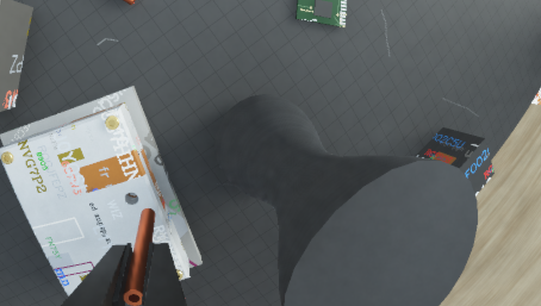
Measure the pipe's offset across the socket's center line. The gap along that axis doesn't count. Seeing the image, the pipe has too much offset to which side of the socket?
The right
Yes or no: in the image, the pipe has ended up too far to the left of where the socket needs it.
No
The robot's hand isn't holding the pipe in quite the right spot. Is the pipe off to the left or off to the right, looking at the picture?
It's off to the right.
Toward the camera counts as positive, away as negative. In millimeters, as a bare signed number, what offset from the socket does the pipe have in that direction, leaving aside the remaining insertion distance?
2.7
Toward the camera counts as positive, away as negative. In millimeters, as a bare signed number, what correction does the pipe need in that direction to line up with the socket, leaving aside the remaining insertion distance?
-2.7
